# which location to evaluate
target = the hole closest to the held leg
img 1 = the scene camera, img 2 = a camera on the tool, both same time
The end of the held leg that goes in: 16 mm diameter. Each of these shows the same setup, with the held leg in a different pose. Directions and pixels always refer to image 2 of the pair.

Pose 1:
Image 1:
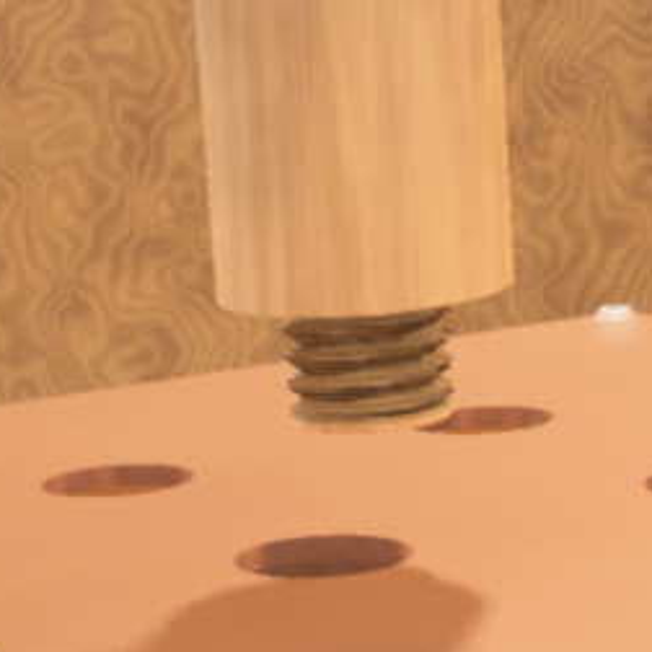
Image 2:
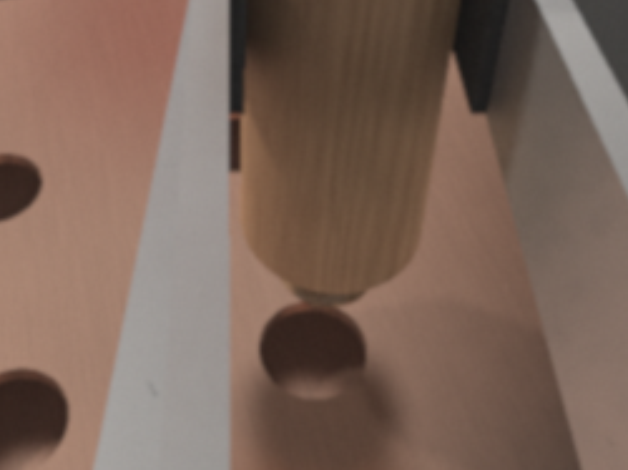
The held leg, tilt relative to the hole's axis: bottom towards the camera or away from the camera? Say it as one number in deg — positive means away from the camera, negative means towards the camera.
1
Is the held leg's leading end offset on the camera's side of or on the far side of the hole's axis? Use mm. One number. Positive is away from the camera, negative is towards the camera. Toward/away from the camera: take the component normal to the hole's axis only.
5.2
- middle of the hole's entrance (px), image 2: [312, 347]

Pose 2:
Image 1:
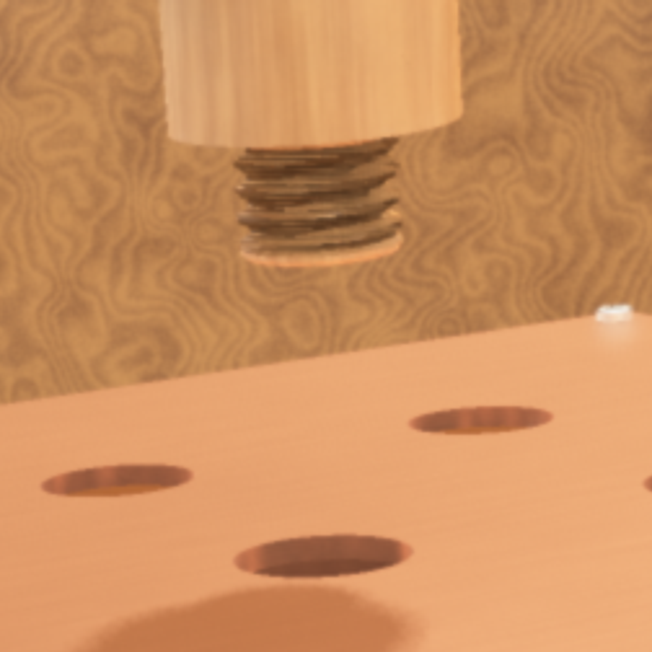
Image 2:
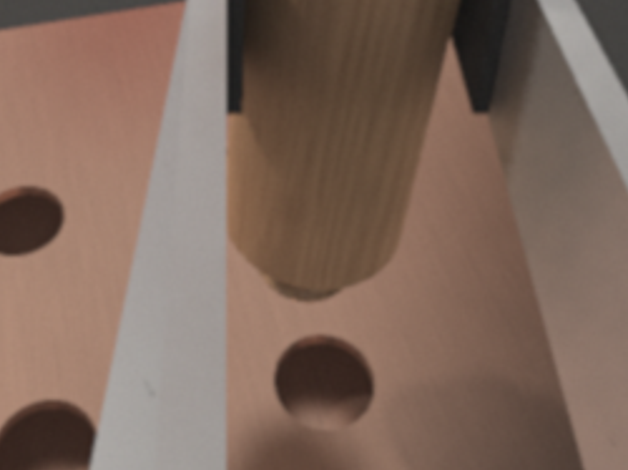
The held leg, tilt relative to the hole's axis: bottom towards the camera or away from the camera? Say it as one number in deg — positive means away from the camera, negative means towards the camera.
0
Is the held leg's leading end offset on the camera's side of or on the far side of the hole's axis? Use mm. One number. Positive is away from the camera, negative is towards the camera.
2.0
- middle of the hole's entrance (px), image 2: [324, 380]

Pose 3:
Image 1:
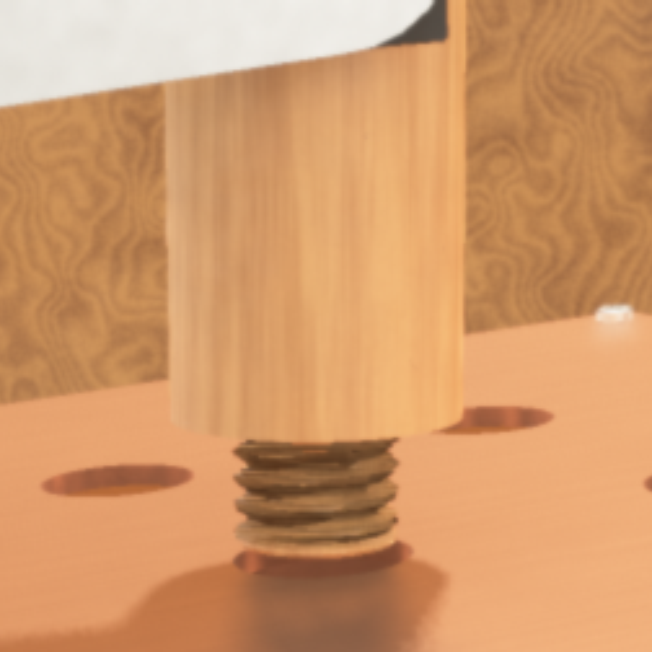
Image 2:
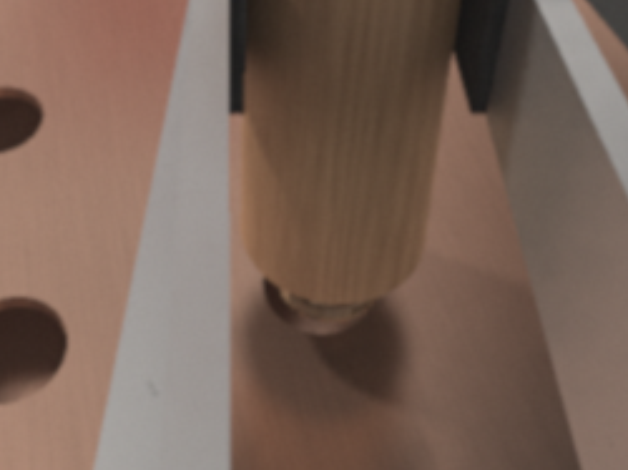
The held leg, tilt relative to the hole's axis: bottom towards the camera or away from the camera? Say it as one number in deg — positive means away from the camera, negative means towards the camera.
-3
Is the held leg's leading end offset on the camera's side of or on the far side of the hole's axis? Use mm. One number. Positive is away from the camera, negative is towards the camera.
-0.7
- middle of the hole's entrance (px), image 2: [318, 283]

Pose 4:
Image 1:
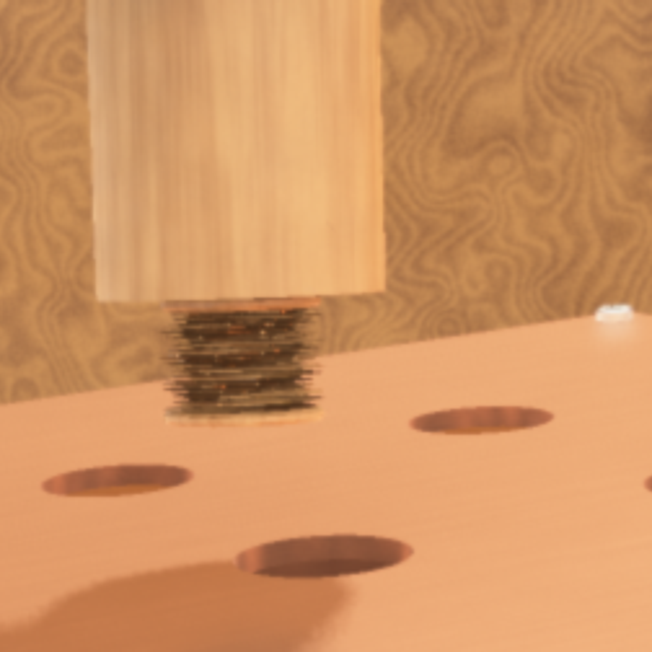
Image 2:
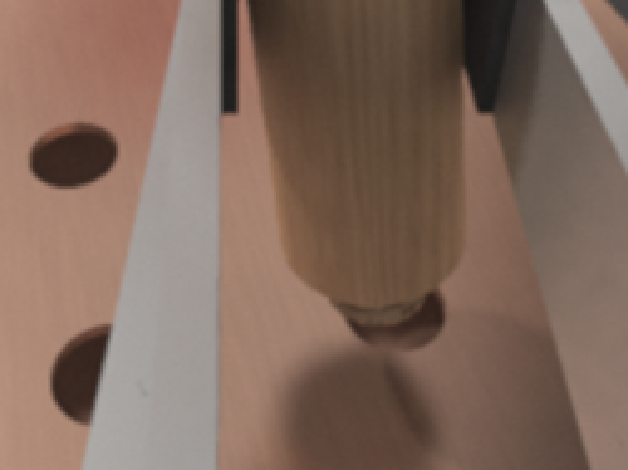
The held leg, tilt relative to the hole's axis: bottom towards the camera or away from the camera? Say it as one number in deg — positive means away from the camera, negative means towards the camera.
-2
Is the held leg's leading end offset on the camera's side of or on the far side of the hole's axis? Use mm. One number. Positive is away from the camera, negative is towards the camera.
-6.7
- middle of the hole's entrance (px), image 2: [393, 304]
